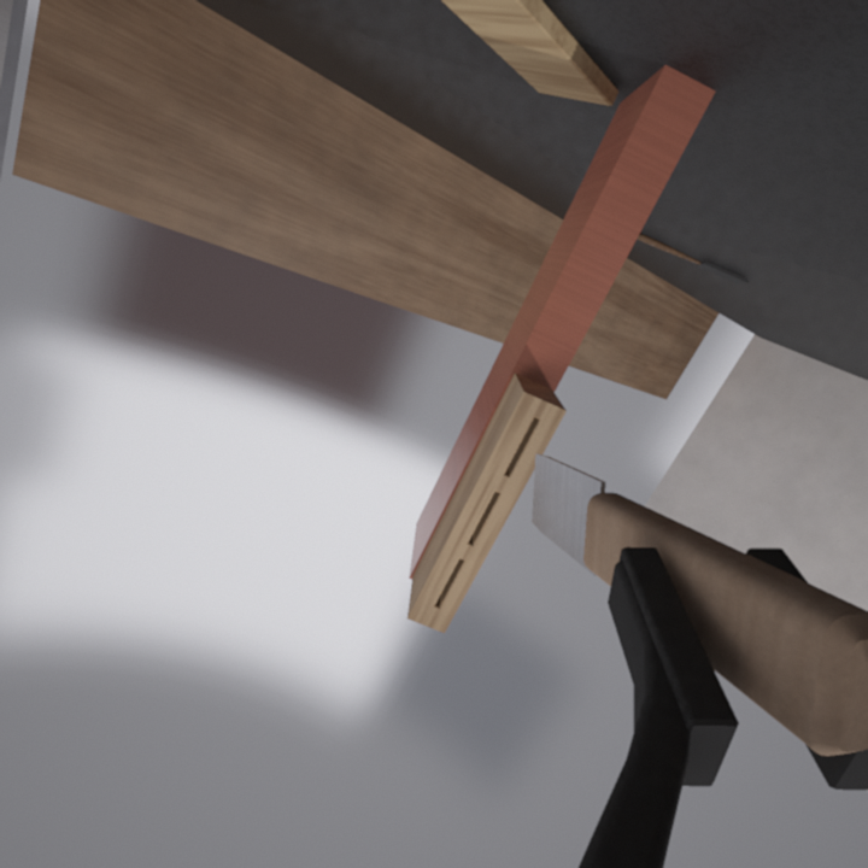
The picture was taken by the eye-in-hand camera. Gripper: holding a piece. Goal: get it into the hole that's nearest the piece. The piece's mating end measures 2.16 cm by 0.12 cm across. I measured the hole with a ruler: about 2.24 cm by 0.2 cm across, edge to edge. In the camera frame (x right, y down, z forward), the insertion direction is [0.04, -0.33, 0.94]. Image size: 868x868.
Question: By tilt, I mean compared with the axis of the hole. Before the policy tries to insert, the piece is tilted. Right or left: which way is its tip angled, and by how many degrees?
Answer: Left, 16 degrees
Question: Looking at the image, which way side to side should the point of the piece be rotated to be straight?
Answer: Right
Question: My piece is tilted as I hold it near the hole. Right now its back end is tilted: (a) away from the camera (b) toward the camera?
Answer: b
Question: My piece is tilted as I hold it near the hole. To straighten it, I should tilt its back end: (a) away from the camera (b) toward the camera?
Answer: a
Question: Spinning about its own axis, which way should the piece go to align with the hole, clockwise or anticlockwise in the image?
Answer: It should go clockwise.
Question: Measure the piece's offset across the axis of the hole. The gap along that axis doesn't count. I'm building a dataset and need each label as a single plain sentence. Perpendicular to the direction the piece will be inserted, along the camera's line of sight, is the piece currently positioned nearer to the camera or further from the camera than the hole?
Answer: It is positioned further from the camera.
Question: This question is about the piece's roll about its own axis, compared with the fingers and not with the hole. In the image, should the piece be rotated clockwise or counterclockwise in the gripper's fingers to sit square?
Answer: counterclockwise
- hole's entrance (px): (521, 447)
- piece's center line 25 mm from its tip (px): (572, 511)
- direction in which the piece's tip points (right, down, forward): [-0.19, -0.14, 0.97]
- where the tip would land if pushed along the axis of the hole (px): (524, 455)
